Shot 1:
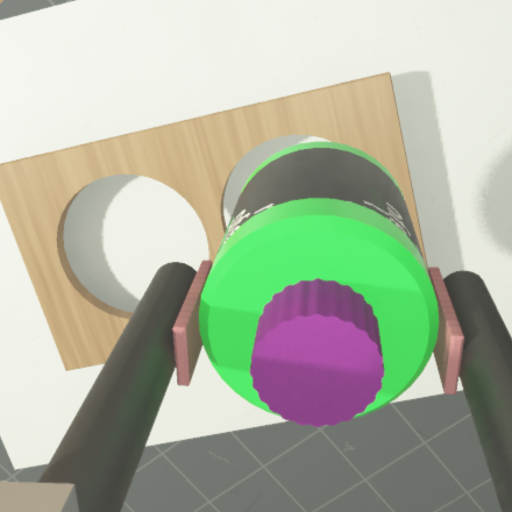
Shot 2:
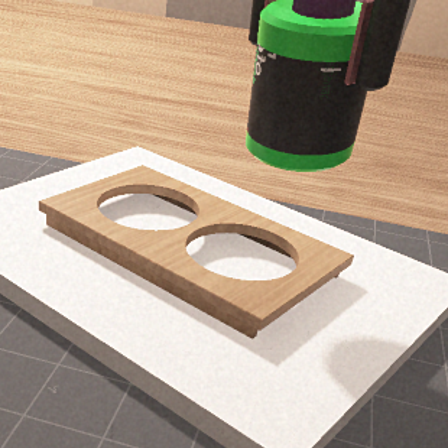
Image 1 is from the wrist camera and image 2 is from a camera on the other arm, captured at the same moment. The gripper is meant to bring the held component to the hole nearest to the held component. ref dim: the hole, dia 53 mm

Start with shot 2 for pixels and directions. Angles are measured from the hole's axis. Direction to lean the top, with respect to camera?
Away from the camera.

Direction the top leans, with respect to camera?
Toward the camera.

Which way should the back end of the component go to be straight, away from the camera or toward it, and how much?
Away from the camera, 5 degrees.

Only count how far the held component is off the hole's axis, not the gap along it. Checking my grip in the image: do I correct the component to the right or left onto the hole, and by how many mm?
Left, 14 mm

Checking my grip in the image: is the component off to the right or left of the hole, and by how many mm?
Right, 14 mm

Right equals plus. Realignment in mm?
-14 mm

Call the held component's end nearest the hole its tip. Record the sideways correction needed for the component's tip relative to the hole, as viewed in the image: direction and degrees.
Left, 3°
